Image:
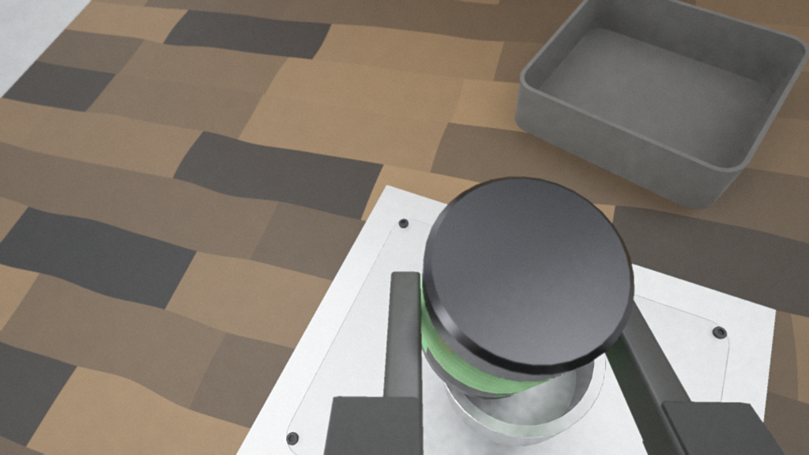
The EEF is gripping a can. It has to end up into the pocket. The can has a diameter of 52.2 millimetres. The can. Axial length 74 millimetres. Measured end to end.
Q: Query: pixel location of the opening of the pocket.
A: [518, 348]
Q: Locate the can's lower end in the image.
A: [484, 329]
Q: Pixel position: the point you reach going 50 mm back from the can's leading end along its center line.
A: [510, 291]
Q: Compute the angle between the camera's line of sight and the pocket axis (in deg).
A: 16°
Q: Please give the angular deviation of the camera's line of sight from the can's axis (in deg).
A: 15°
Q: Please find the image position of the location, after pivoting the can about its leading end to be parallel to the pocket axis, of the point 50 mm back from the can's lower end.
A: [488, 280]
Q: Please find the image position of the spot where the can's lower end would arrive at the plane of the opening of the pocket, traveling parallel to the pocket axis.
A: [484, 335]
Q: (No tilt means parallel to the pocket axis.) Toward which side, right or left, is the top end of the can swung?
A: right
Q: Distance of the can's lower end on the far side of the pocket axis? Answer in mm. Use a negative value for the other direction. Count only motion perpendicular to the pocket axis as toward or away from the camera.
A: +1.3
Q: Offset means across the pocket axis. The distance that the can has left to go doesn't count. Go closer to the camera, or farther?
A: Closer.
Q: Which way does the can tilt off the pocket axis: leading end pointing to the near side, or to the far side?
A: Far side
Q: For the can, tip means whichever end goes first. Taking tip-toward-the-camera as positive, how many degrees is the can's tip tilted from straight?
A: -2 degrees
